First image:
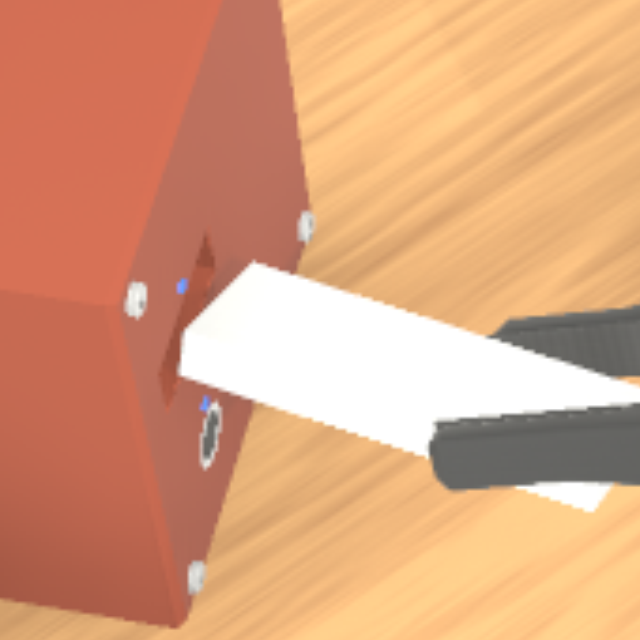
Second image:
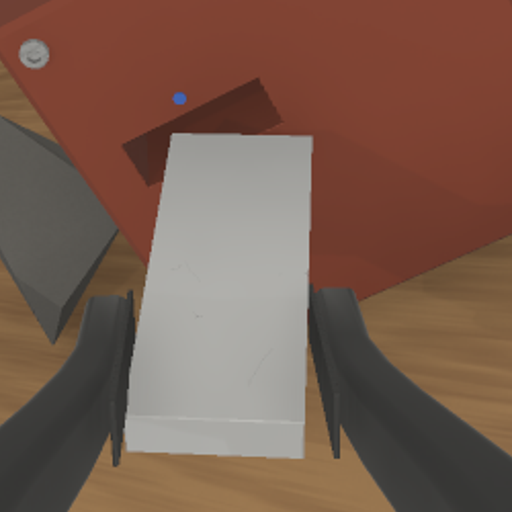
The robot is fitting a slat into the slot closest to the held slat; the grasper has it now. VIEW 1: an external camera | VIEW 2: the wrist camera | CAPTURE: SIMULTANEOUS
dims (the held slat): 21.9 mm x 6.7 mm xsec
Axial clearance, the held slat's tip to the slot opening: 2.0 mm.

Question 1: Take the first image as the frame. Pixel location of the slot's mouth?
[187, 320]
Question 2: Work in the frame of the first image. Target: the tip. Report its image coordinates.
[215, 317]
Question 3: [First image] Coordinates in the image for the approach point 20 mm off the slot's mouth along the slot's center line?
[334, 343]
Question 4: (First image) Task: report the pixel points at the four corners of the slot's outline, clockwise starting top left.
[207, 227], [215, 268], [167, 413], [159, 373]
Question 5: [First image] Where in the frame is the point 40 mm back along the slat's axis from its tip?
[492, 407]
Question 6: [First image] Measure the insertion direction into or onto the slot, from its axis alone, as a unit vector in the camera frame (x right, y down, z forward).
[-0.98, -0.16, 0.13]
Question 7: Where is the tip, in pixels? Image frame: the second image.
[242, 151]
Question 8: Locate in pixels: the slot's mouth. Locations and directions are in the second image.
[202, 134]
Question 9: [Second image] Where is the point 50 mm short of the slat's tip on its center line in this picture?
[218, 384]
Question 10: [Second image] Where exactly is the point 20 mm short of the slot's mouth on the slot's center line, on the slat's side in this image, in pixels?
[210, 203]
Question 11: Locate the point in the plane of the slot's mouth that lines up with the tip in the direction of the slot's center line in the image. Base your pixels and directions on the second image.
[241, 144]
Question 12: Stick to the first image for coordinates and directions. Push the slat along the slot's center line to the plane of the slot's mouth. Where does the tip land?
[200, 314]
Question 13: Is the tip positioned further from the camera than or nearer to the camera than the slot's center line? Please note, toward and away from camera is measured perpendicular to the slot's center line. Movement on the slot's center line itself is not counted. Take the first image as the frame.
Further
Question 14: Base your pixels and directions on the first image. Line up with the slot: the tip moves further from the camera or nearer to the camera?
Nearer
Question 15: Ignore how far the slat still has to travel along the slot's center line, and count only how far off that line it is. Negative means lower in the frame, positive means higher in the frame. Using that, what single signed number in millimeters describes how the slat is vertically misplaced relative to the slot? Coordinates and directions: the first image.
+1.0 mm
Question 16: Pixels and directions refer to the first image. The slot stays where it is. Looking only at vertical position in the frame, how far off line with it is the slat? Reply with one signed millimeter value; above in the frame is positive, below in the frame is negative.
+1.0 mm
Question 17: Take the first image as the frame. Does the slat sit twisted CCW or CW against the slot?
It sits twisted 26° CW.
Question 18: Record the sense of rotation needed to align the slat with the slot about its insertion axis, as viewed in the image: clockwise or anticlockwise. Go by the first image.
anticlockwise
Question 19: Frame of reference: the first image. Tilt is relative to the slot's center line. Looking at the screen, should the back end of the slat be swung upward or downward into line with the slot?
upward
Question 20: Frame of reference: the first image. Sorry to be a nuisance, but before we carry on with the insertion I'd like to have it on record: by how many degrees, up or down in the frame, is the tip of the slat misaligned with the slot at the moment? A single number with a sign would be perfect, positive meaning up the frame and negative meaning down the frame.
+9°
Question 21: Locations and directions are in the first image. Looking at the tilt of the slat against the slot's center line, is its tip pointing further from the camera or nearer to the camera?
Further
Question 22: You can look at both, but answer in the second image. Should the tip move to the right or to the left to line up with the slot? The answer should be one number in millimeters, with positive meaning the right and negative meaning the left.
-5.9
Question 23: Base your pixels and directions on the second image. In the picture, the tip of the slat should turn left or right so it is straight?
left
